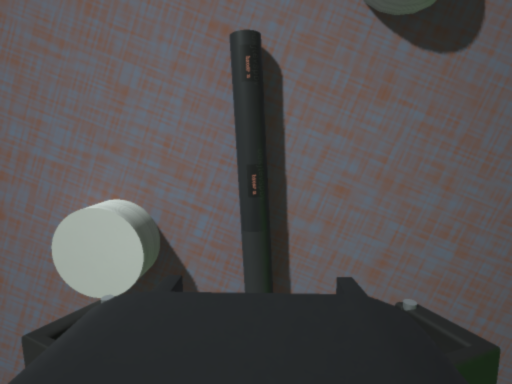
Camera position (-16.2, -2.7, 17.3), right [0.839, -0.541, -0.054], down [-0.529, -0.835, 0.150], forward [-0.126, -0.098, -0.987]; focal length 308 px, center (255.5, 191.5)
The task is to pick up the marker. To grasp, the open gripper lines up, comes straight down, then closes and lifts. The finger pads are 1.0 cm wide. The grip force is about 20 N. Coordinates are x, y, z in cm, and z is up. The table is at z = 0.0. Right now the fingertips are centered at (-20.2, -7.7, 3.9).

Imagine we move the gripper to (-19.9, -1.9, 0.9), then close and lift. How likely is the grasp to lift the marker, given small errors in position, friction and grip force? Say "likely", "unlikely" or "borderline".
borderline

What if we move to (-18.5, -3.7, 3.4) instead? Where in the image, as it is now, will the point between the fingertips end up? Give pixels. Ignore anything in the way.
(242, 192)

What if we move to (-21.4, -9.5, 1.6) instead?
(258, 304)

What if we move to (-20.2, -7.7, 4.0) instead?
(258, 287)

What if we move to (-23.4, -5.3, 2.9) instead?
(179, 268)

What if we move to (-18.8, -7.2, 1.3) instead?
(277, 243)

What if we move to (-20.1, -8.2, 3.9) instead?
(264, 293)
